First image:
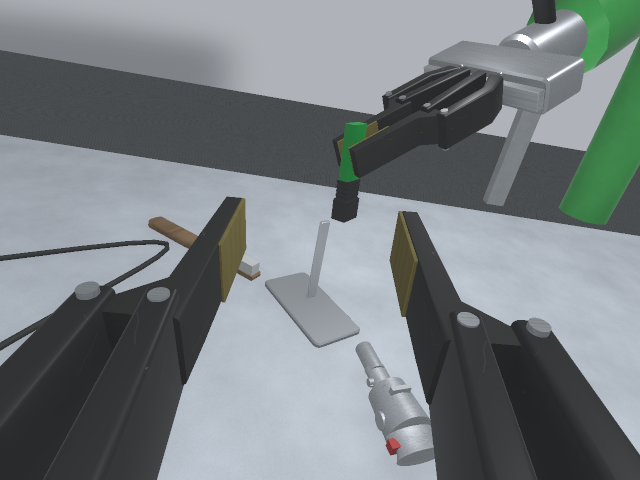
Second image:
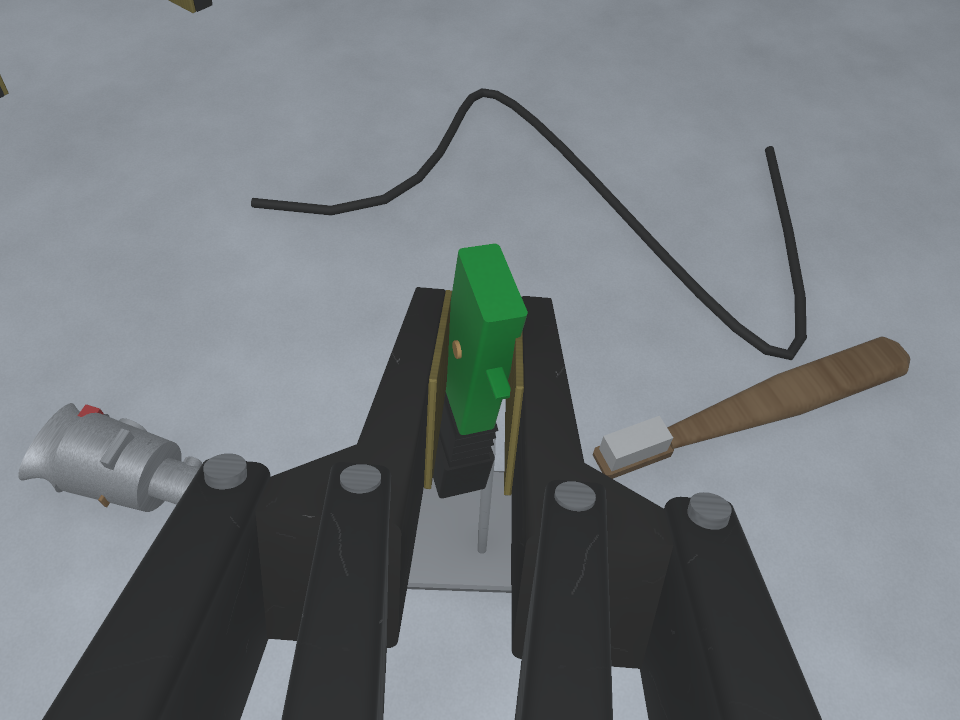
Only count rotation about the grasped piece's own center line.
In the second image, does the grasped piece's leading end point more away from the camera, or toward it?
away

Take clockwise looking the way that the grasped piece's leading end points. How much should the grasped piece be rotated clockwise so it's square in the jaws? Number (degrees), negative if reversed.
+21
